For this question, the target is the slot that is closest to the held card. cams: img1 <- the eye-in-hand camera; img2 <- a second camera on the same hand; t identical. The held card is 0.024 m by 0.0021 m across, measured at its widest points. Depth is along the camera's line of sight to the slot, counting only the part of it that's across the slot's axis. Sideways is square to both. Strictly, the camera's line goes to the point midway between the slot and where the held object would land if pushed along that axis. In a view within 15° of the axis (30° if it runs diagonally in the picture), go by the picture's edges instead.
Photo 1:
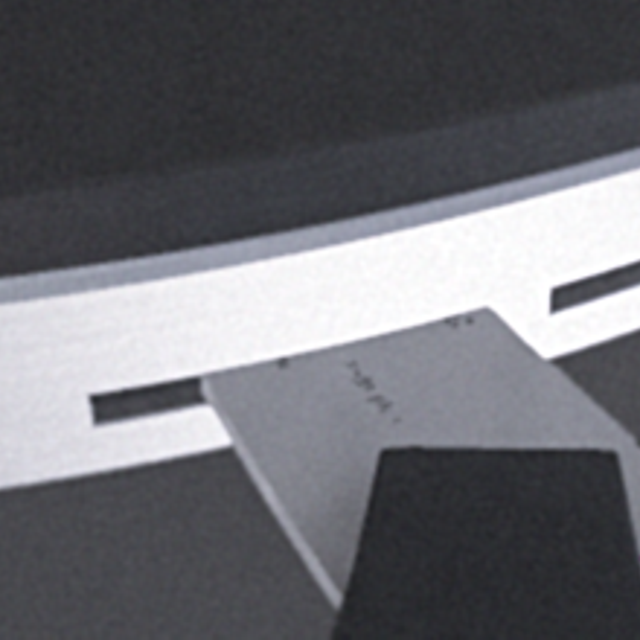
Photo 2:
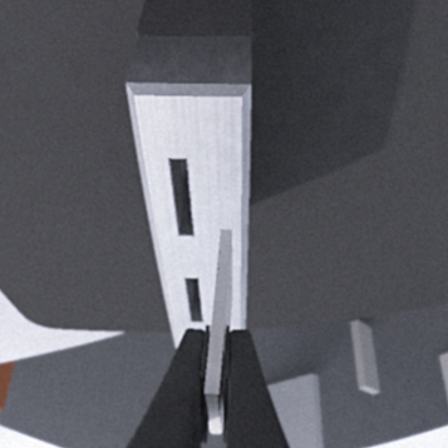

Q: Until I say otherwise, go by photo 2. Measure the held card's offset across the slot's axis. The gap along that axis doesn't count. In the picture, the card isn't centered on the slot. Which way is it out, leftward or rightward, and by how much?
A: Rightward, 9.6 mm

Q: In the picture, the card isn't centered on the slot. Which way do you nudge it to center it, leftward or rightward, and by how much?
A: Leftward, 9.6 mm

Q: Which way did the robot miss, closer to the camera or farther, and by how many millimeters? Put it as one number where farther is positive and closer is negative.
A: +5.2 mm

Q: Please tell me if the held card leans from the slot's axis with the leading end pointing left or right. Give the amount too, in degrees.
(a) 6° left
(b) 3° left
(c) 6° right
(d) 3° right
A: d

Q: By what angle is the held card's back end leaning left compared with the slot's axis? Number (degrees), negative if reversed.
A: 3
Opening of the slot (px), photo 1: [235, 383]
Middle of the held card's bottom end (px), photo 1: [350, 348]
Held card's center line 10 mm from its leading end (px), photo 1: [408, 420]
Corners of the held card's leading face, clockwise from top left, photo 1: [200, 370], [487, 301], [487, 322], [202, 391]
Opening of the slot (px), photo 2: [182, 200]
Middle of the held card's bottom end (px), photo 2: [227, 263]
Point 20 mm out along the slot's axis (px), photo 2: [174, 285]
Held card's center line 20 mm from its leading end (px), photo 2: [219, 354]
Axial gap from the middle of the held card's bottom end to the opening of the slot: 11.2 mm
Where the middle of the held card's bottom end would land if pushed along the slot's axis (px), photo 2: [228, 218]
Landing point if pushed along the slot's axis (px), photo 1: [295, 282]
